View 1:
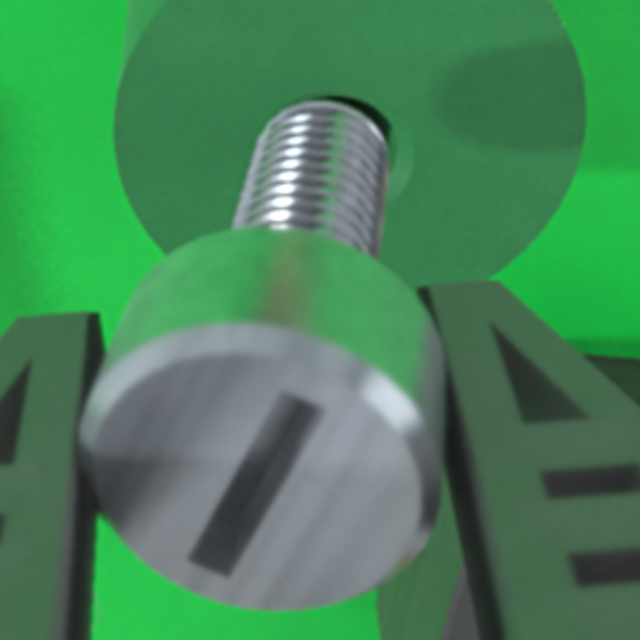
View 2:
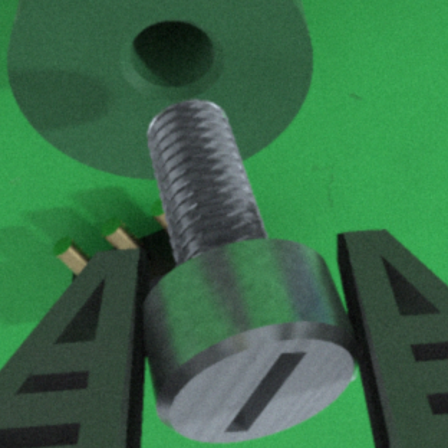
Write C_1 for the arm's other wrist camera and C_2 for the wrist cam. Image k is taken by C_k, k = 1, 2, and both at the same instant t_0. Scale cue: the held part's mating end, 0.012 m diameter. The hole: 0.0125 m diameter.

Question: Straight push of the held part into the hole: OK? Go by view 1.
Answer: No. Tilt the held part's rear end 10° right and 4° to the far side, pivoting on its leading end. Shift the held part 0.9 mm right and 5.8 mm to the far side. Then guide it straight in.
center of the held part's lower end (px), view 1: [323, 156]
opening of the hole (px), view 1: [334, 159]
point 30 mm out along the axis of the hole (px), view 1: [365, 374]
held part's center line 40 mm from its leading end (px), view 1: [255, 480]
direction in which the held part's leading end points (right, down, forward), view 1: [0.15, -0.40, 0.91]
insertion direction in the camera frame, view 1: [-0.03, -0.44, 0.90]
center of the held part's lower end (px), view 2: [186, 127]
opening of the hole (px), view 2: [172, 61]
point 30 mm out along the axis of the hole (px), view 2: [175, 220]
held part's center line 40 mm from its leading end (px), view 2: [262, 388]
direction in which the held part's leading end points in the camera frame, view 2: [-0.25, -0.64, 0.73]
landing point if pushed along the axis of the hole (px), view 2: [185, 89]
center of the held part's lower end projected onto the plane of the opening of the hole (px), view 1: [317, 109]
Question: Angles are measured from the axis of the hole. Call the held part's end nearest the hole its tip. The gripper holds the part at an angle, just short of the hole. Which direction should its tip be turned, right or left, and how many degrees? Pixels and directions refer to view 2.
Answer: Right, 10 degrees
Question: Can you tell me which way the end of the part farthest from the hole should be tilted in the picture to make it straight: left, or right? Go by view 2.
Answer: Left
